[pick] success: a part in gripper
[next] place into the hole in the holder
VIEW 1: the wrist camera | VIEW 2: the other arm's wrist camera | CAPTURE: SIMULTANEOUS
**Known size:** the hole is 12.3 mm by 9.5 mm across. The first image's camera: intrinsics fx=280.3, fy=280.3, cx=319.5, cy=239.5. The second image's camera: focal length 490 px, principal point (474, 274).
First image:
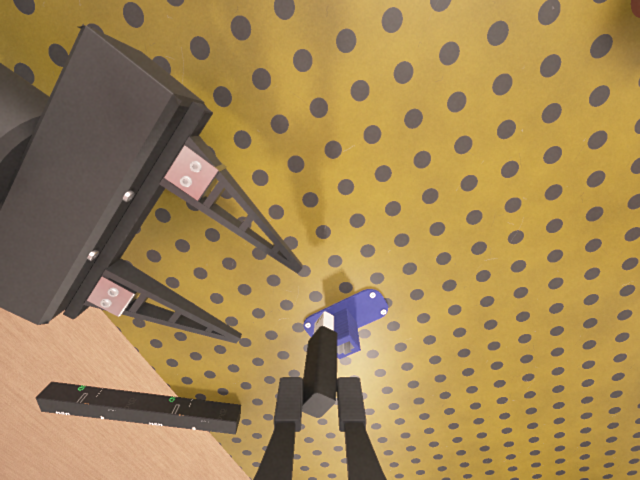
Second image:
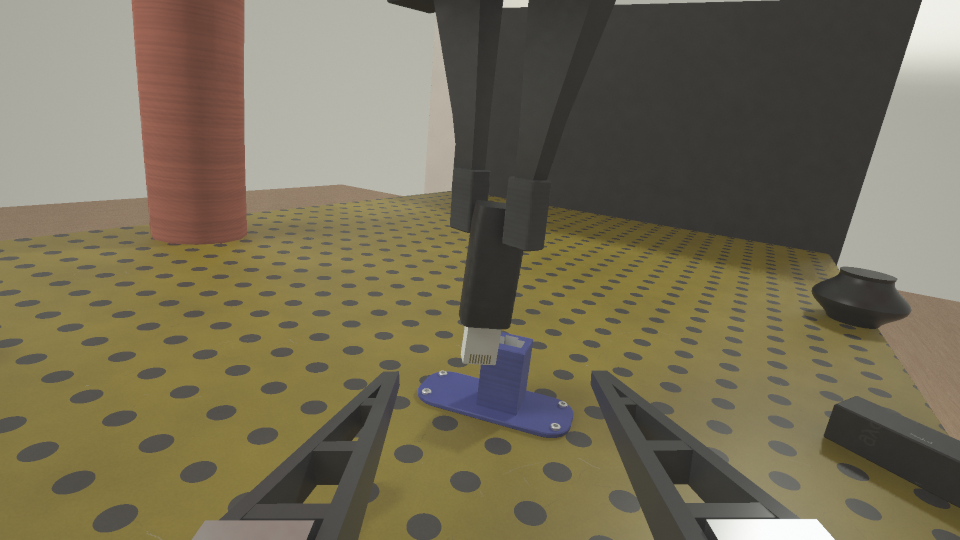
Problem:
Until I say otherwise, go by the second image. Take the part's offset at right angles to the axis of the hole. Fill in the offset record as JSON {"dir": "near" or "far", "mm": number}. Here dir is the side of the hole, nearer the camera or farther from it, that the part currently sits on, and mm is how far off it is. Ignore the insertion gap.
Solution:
{"dir": "near", "mm": 30.2}
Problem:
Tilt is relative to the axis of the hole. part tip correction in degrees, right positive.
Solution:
2
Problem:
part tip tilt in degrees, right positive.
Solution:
-2
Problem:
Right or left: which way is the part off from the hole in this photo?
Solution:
It's off to the left.
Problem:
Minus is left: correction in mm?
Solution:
11.0 mm
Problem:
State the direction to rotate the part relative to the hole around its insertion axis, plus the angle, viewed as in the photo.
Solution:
clockwise, 28°
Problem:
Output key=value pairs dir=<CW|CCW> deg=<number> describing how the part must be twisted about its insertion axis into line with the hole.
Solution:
dir=CW deg=28
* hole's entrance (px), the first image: (344, 347)
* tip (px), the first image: (324, 319)
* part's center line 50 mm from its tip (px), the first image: (318, 393)
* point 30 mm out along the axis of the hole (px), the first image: (347, 387)
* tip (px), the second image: (477, 360)
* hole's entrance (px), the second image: (508, 341)
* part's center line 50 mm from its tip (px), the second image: (499, 223)
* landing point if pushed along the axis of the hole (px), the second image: (476, 372)
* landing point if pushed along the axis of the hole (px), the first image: (324, 314)
